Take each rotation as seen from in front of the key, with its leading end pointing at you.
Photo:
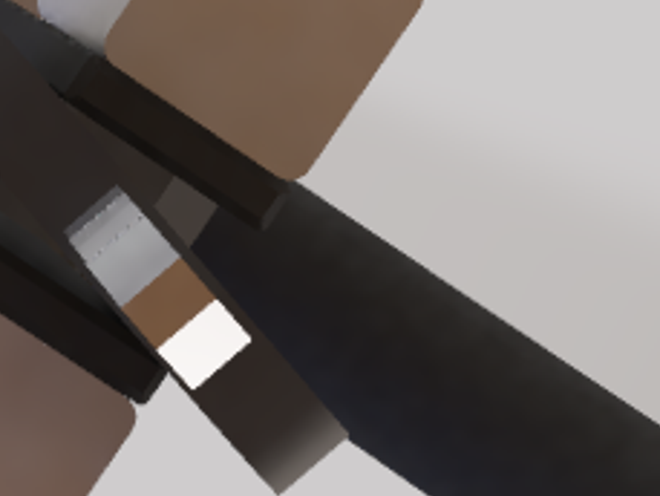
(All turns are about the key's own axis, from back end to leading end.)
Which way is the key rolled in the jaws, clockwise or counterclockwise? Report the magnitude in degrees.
clockwise, 15°

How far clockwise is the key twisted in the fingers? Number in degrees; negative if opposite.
15
